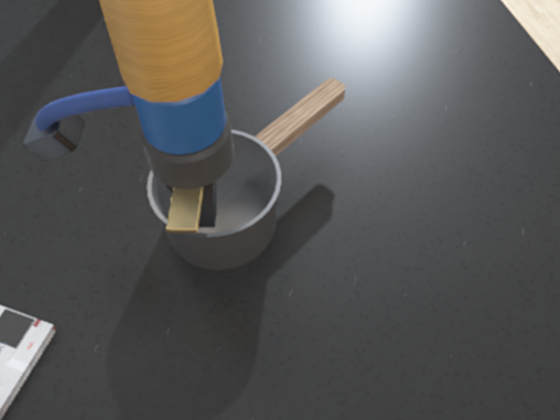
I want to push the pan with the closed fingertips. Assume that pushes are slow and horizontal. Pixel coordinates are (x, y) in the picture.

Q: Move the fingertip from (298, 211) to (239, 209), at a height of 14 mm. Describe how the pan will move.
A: It slides along with almost no turn.
